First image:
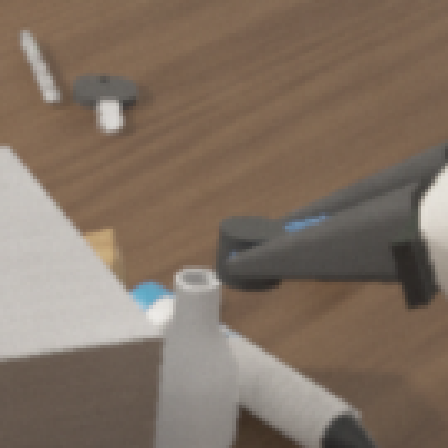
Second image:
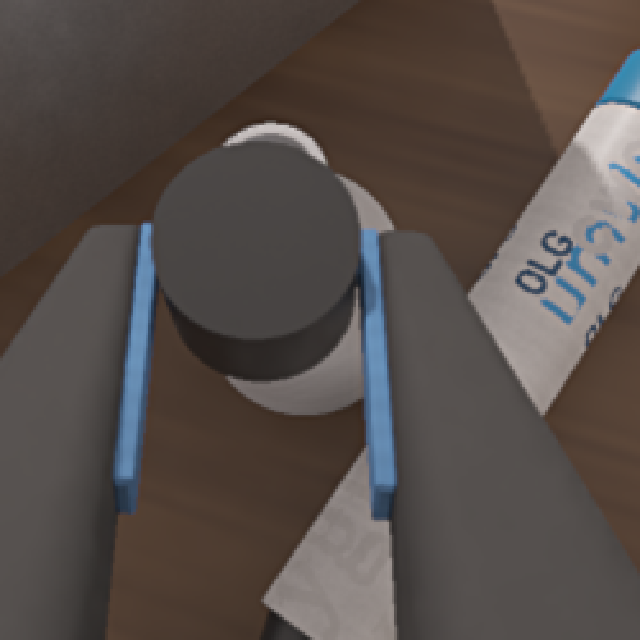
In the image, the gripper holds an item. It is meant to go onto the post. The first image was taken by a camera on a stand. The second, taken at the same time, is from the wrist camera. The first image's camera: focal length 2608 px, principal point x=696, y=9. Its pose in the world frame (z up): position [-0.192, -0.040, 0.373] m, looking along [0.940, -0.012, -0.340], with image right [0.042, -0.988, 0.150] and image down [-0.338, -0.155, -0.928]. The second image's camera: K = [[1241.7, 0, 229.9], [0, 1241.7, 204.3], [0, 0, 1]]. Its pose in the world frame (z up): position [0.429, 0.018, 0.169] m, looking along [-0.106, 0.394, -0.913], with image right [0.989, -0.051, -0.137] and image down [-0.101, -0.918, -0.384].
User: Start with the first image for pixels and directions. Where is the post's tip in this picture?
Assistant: x=198, y=278
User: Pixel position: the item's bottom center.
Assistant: x=247, y=278
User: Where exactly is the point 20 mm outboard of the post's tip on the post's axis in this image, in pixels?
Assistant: x=205, y=209
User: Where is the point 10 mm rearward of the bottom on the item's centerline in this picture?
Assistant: x=252, y=243
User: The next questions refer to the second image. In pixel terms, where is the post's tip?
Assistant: x=267, y=177
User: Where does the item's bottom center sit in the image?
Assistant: x=262, y=291
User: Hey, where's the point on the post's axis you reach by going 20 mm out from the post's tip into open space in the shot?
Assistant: x=241, y=82
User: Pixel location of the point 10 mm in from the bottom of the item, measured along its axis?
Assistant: x=257, y=254
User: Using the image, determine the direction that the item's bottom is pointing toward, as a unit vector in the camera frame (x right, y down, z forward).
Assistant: [0.06, 0.38, 0.92]
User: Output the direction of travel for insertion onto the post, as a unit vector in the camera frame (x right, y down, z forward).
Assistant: [0.14, 0.38, 0.91]
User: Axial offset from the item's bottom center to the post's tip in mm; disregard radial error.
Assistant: 2.7 mm
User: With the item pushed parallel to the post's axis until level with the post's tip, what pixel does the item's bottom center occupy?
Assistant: x=265, y=300
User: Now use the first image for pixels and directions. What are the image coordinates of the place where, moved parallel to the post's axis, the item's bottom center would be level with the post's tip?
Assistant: x=246, y=288
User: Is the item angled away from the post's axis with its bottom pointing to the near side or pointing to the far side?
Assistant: Near side
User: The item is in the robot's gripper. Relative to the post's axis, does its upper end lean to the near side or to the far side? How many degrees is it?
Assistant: Far side, 4°
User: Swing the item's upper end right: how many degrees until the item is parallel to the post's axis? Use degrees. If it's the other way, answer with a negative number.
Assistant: -1
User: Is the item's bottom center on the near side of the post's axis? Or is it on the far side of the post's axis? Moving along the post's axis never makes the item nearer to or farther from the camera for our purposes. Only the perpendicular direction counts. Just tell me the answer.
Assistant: Near side
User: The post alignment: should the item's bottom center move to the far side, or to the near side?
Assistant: Far side
